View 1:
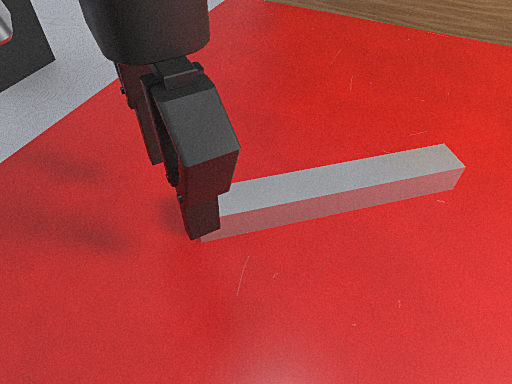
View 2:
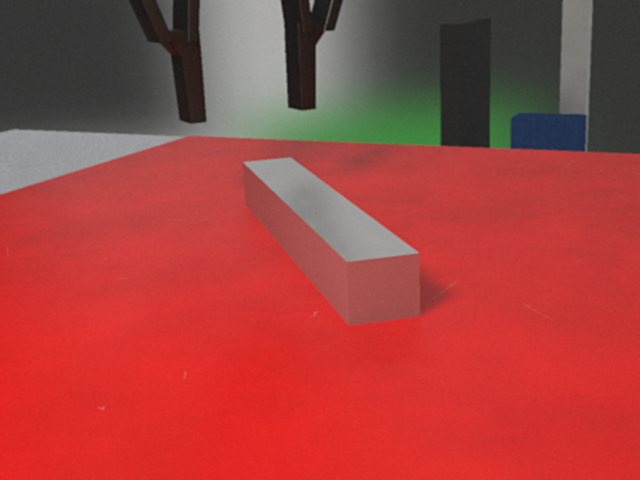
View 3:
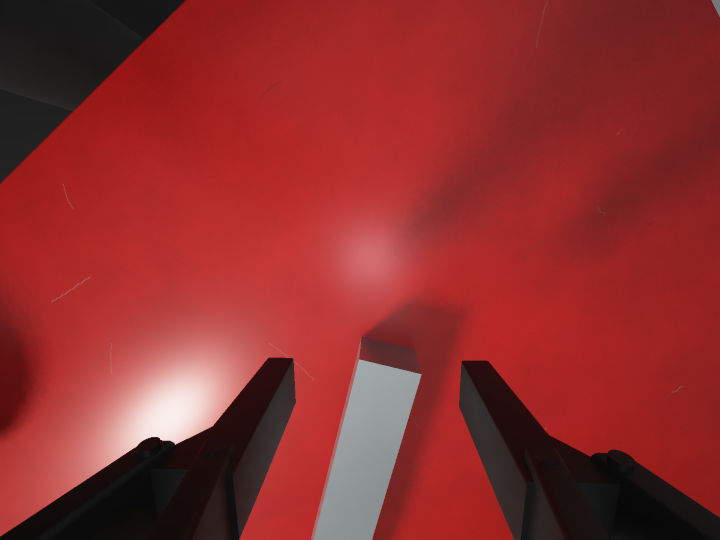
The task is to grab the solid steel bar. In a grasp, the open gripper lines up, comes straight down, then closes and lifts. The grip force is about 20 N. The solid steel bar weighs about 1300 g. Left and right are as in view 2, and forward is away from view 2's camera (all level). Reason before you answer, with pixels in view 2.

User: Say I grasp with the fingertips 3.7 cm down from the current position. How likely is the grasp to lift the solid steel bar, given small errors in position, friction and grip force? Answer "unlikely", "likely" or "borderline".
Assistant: Open fingertips: (205, 182) and (297, 169)
Their height above the table: 1.6 cm
Way in: clear.
The fingers overlap it by 1.0 cm from their tips.
They meet a corner or a slope.
That's too steep for friction to hold.
Answer: unlikely
